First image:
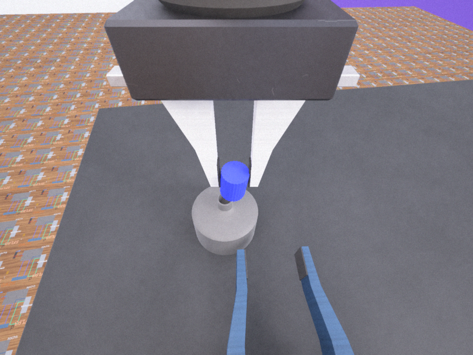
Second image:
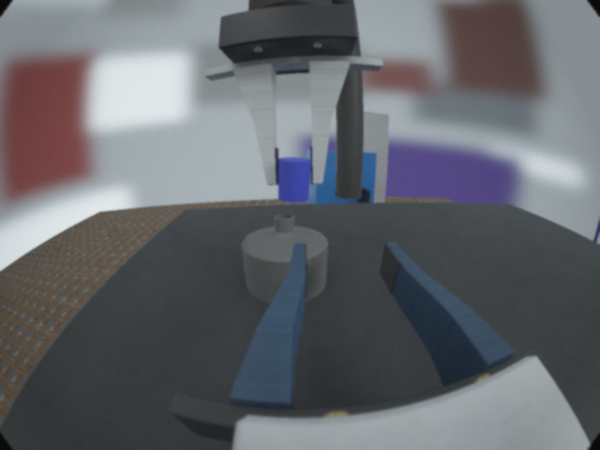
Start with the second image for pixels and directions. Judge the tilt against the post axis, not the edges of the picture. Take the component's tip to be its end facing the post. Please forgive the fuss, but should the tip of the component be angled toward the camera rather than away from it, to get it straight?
Yes
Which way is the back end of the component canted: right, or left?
It's canted right.
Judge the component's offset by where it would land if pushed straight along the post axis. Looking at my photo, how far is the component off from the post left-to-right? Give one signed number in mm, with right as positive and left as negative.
+6.1 mm
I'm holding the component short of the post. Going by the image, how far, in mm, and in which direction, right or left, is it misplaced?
6.1 mm, right
